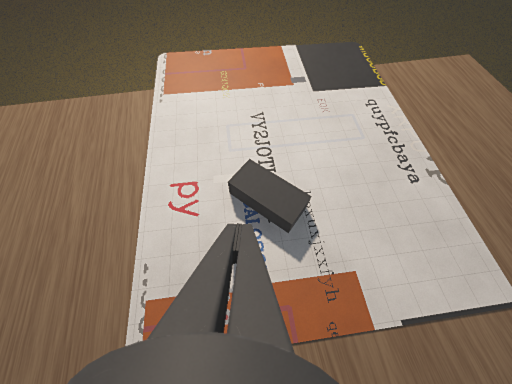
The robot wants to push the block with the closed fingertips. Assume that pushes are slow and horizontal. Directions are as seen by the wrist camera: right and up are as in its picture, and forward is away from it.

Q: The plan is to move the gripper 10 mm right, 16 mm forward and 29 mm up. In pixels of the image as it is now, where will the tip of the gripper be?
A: (253, 190)

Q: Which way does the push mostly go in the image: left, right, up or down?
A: up

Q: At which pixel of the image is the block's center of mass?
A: (268, 194)

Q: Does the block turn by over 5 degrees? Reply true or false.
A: true

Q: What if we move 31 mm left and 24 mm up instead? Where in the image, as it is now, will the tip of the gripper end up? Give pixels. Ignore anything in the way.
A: (196, 196)

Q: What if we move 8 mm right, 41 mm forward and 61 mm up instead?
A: (251, 154)
